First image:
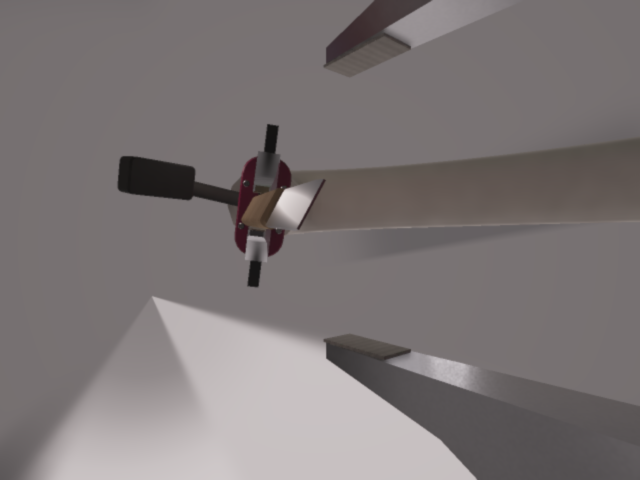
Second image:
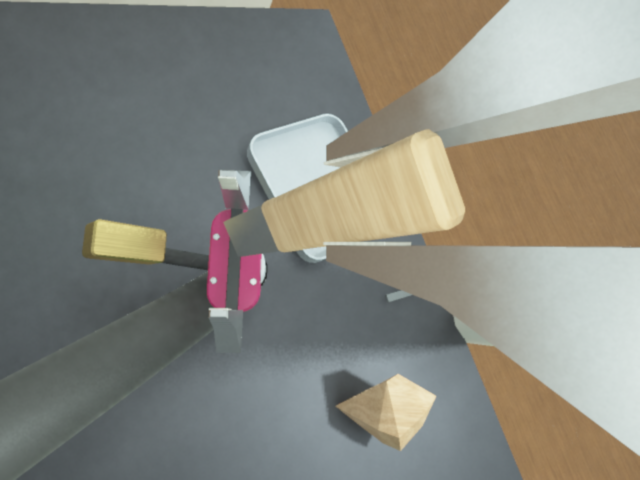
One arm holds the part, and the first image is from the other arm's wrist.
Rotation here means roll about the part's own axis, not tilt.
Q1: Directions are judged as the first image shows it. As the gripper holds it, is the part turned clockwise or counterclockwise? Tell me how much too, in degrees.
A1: 22° clockwise
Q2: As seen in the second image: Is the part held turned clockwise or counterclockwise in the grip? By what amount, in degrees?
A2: 22° counterclockwise
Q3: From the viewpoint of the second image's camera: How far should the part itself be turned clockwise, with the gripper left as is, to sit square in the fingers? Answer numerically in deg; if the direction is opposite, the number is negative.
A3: 22
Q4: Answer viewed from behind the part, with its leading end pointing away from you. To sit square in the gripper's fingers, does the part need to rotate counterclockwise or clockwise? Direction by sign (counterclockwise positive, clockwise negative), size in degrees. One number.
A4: -22
